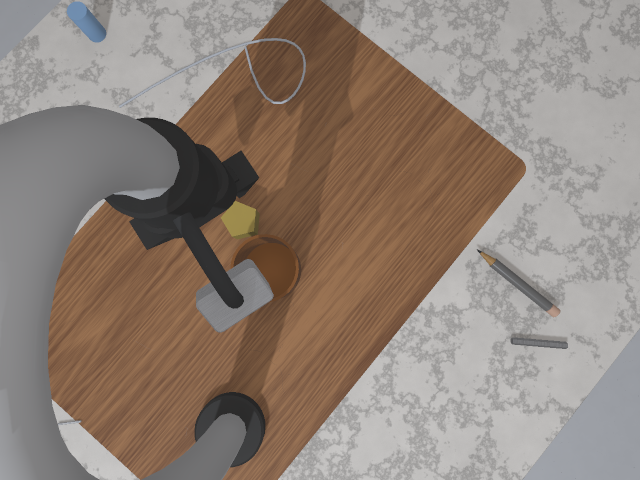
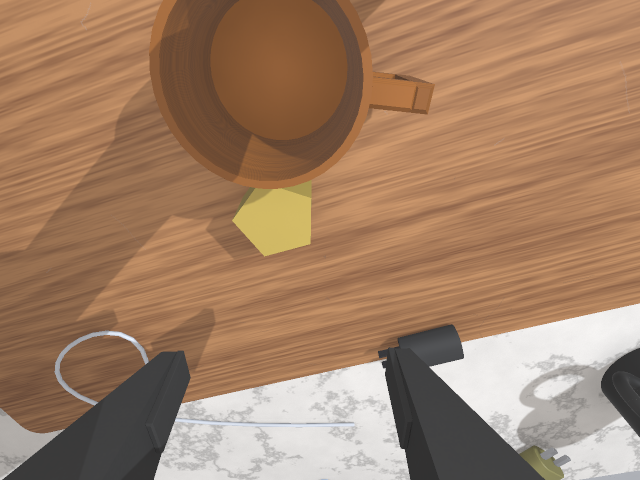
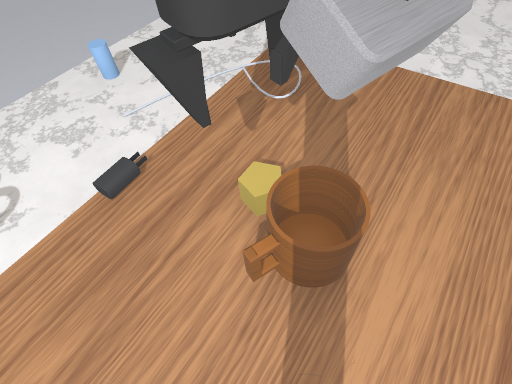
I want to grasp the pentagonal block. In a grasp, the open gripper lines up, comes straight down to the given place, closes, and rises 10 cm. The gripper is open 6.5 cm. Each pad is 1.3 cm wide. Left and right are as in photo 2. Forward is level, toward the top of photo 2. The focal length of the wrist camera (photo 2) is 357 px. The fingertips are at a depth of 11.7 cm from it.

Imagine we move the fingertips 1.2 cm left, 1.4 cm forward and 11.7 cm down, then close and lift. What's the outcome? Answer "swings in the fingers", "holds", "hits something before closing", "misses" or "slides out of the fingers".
holds

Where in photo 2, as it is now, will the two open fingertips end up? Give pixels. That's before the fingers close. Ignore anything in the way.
(223, 193) and (333, 191)

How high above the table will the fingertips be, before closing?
2.2 cm

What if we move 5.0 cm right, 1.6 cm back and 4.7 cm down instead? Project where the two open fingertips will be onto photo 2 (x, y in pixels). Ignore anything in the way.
(333, 307) and (472, 305)

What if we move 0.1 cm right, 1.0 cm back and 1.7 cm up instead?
(179, 431) and (396, 428)

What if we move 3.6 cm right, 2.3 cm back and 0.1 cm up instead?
(300, 409) and (480, 406)

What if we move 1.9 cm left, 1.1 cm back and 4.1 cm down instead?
(177, 309) and (324, 307)
